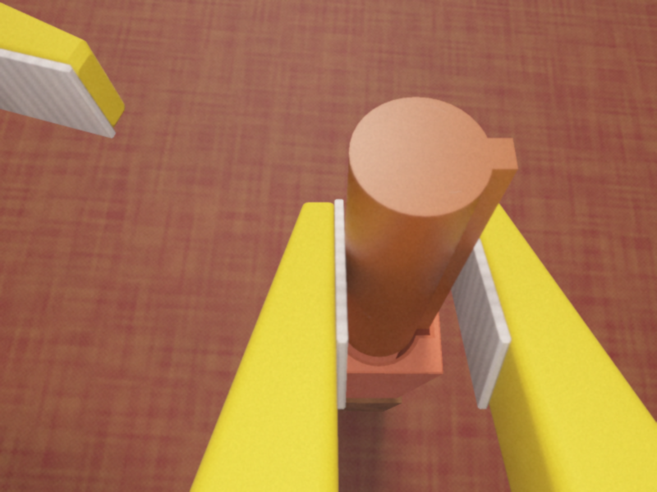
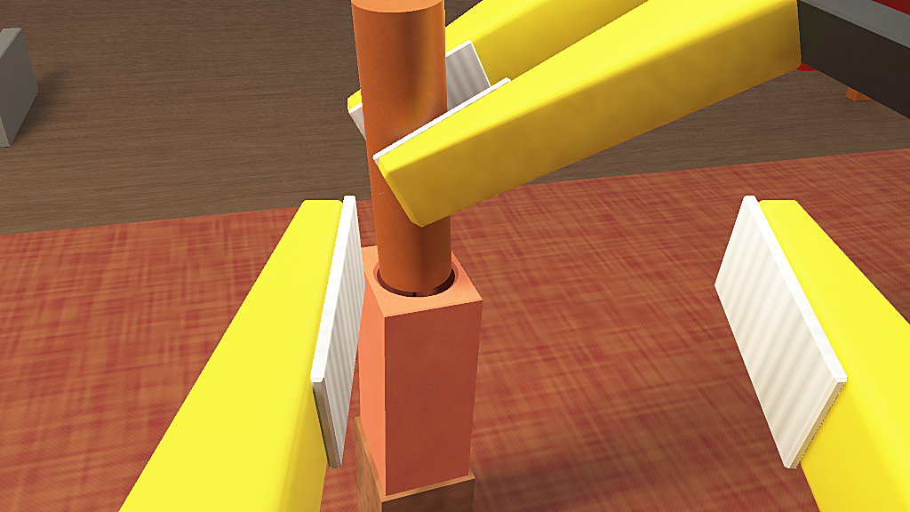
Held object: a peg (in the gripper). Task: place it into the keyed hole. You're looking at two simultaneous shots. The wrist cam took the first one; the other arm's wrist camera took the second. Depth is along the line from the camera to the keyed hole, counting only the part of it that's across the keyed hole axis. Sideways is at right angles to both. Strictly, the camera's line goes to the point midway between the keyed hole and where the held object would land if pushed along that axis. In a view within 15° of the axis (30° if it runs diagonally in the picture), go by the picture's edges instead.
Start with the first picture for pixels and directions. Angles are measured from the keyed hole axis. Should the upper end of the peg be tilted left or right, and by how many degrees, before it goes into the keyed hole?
Right, 5 degrees

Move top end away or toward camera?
toward
